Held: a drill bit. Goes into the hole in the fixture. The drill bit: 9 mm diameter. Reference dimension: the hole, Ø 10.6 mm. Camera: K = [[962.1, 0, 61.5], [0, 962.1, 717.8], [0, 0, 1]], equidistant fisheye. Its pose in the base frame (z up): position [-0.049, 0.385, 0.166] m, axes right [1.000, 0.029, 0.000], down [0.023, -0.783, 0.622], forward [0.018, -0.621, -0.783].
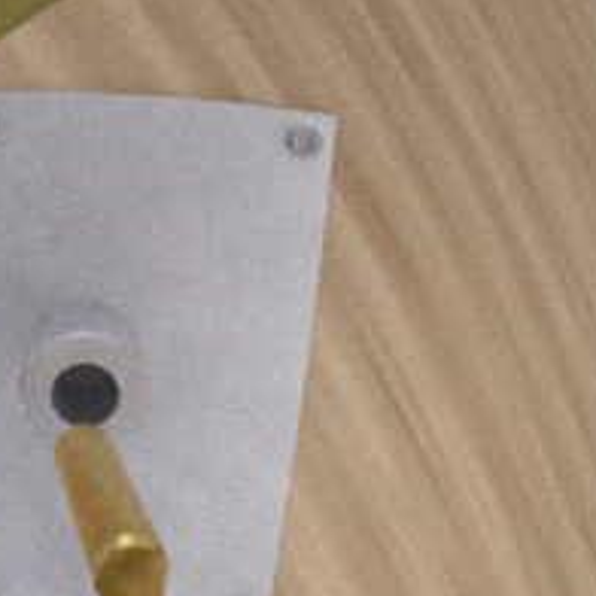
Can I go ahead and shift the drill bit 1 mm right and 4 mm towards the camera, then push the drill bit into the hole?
No. Tilt the drill bit's rear end 7° left, pivoting on its leading end. Then make that move, and push it straight in.
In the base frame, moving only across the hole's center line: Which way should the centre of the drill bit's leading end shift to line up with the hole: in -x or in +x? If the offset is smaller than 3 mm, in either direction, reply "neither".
neither
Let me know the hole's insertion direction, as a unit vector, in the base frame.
[0.00, 0.00, -1.00]
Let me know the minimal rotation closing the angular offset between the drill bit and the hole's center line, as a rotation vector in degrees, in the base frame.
[0, -7, 0]
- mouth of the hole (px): (85, 395)
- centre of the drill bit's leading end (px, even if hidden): (83, 450)
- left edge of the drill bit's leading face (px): (59, 453)
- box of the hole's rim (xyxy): [50, 363, 119, 427]
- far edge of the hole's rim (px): (86, 427)
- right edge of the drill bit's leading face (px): (108, 447)
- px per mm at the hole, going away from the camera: 6.1
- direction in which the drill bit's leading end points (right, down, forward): [-0.13, -0.62, 0.77]
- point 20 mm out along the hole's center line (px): (88, 444)
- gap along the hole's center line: 11 mm
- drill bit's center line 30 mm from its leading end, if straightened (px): (88, 548)
